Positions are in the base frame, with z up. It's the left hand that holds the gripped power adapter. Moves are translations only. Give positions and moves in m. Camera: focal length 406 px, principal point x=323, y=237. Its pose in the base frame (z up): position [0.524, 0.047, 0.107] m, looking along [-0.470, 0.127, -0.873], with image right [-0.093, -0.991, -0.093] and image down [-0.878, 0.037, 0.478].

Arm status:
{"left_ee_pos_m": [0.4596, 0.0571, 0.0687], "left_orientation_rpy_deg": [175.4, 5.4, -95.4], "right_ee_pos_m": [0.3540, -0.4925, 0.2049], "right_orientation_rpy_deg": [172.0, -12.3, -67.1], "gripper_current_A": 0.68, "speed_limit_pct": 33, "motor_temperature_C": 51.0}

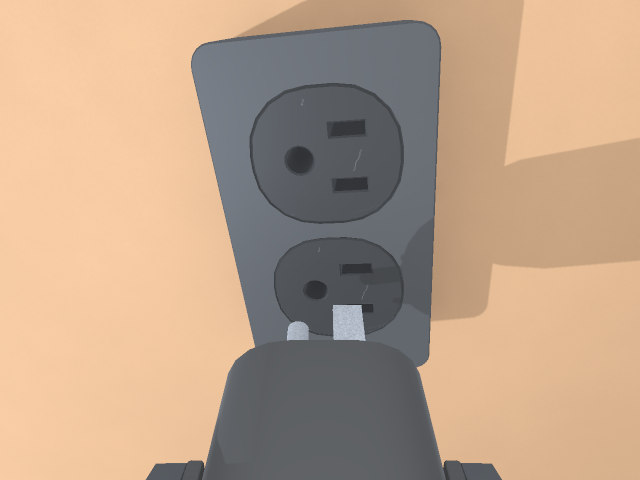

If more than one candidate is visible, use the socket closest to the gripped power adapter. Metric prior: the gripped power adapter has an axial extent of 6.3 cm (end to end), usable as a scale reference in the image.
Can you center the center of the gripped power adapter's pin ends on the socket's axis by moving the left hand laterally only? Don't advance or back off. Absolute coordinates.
[0.4592, 0.0548, 0.0687]

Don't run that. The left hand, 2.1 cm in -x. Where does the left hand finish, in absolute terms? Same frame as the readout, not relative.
[0.4386, 0.0571, 0.0687]
